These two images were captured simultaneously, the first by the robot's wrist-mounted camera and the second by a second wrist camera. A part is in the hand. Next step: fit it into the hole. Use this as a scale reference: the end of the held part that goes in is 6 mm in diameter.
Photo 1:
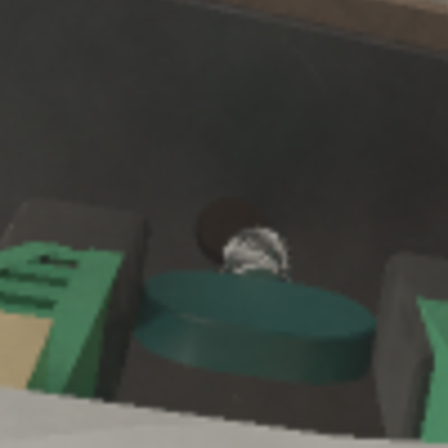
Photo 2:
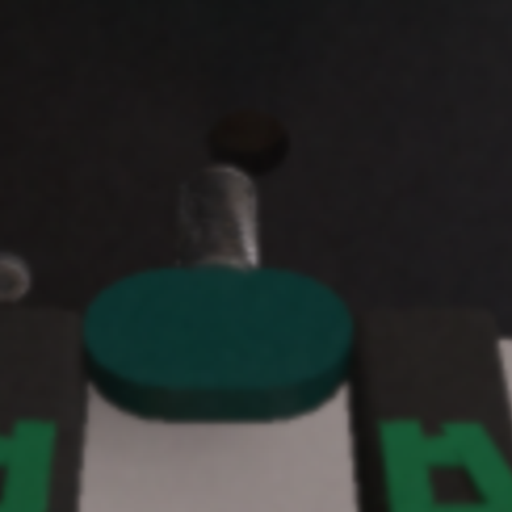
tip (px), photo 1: (257, 258)
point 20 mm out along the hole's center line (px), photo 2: (252, 298)
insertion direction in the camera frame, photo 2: [0.00, -0.42, 0.91]
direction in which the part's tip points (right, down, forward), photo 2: [0.00, -0.42, 0.91]
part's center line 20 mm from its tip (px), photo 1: (256, 332)
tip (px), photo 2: (217, 195)

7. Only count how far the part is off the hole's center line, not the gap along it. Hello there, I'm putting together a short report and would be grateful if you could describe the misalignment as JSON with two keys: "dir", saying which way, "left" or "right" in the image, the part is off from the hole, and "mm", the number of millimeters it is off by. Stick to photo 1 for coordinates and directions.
{"dir": "right", "mm": 2.4}

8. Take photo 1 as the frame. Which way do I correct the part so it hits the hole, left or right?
left
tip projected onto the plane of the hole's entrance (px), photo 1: (257, 236)
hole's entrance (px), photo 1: (231, 232)
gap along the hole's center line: 7.3 mm
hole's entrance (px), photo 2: (248, 144)
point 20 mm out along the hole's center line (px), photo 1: (226, 297)
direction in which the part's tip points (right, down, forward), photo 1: [0.00, -0.13, 0.99]
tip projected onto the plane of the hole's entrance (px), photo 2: (217, 143)

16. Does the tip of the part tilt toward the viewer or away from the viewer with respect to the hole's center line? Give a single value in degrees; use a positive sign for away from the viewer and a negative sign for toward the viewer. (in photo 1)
0

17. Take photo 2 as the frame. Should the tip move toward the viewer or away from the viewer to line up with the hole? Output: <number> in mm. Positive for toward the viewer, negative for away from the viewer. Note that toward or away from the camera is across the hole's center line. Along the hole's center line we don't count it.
-0.1

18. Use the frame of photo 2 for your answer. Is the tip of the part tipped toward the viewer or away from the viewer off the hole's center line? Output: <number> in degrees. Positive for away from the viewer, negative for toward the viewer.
0
